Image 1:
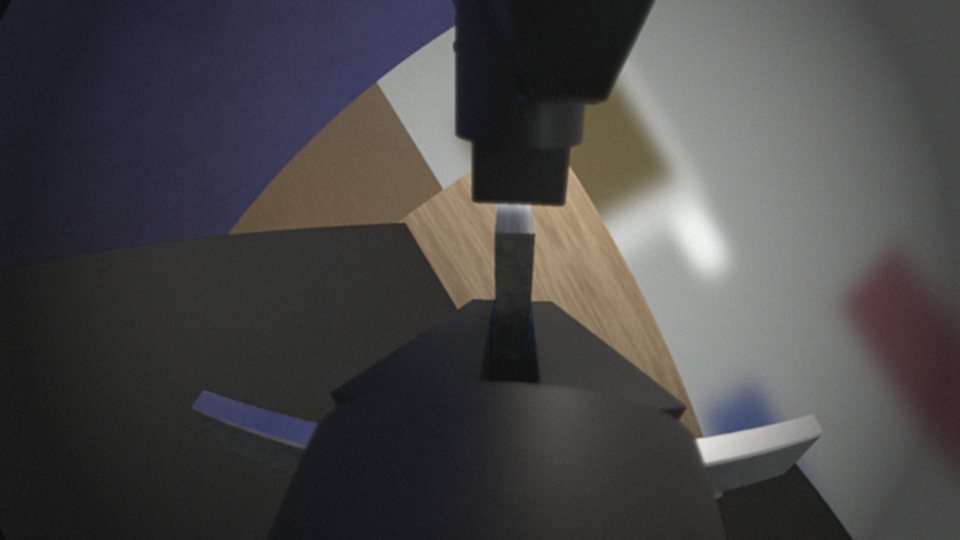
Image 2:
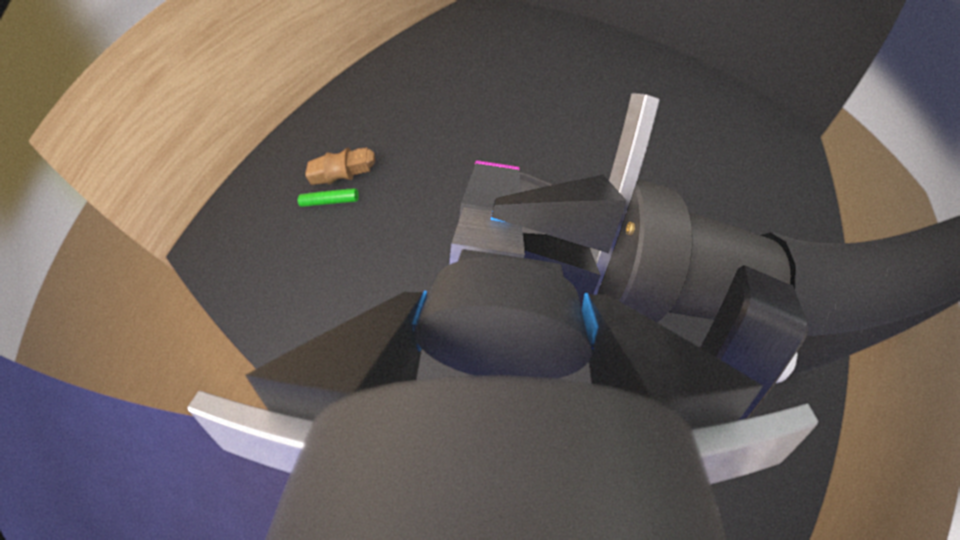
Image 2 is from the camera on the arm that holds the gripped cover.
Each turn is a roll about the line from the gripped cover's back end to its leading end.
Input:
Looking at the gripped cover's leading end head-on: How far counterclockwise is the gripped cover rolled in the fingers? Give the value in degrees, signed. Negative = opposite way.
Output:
8
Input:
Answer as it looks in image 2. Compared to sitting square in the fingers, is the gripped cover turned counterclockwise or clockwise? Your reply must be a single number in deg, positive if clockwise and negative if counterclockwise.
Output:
8
